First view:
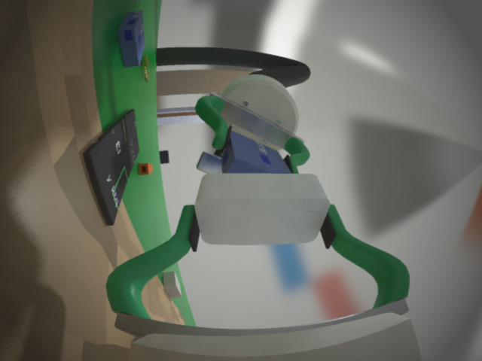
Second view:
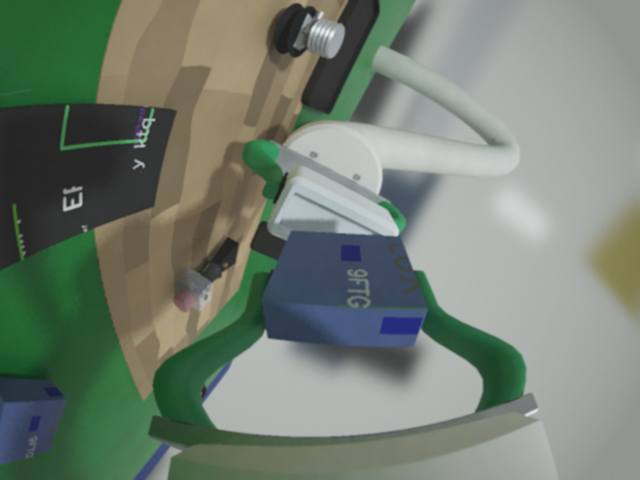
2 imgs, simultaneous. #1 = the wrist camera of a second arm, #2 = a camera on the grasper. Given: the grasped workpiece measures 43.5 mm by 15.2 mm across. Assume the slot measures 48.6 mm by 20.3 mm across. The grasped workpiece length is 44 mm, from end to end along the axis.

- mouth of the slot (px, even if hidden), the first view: [259, 194]
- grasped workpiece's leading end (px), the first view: [262, 181]
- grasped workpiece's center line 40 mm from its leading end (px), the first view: [250, 150]
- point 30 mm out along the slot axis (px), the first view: [256, 163]
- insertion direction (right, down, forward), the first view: [0.00, 0.59, -0.81]
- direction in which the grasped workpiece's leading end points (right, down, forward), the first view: [0.13, 0.58, -0.81]
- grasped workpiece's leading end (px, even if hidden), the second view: [344, 249]
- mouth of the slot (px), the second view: [333, 233]
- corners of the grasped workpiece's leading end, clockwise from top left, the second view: [292, 231], [398, 236], [393, 266], [293, 261]
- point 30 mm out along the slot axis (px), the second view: [339, 275]
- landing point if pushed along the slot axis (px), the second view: [341, 232]
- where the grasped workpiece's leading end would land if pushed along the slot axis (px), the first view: [264, 197]

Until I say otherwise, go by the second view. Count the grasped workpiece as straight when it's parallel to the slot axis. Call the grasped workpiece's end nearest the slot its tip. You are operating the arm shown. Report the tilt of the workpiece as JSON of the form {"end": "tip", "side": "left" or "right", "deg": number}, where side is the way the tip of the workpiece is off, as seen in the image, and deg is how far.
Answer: {"end": "tip", "side": "right", "deg": 6}

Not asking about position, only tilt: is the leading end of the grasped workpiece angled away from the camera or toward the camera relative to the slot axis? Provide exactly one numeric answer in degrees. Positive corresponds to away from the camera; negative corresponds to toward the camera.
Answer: 5

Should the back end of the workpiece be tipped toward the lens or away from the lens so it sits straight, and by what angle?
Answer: Away from the lens, 5°

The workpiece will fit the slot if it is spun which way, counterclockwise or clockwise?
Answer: clockwise

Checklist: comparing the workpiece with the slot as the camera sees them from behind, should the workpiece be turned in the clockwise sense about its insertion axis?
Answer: Yes

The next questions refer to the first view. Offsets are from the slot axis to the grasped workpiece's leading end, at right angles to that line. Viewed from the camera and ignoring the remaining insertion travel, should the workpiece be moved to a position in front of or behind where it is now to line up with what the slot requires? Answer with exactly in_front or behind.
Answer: in_front

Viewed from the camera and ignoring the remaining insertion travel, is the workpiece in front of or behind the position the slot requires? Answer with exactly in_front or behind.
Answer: behind
